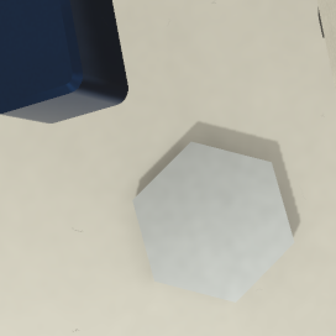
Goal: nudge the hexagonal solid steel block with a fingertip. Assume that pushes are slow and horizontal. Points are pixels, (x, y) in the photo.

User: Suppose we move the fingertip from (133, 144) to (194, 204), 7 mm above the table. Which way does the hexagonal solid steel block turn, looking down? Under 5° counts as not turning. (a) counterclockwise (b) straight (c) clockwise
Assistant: b
